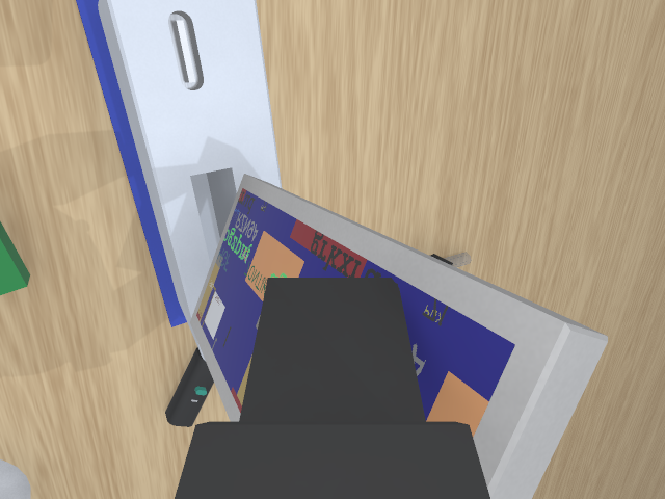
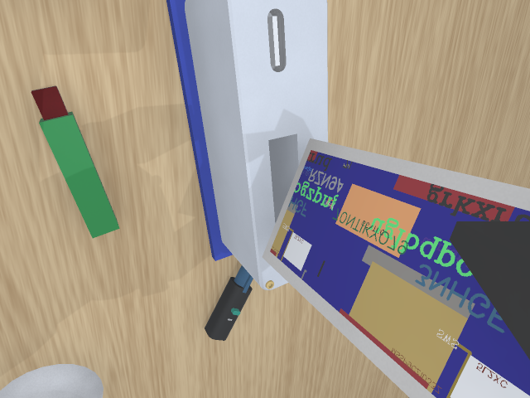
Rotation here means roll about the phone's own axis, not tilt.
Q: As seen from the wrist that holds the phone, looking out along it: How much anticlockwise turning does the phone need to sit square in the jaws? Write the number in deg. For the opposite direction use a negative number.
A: 32

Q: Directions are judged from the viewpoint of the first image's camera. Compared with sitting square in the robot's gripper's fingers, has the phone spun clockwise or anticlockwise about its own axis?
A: Clockwise

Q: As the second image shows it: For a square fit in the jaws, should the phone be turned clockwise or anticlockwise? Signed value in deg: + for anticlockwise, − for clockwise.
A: 32
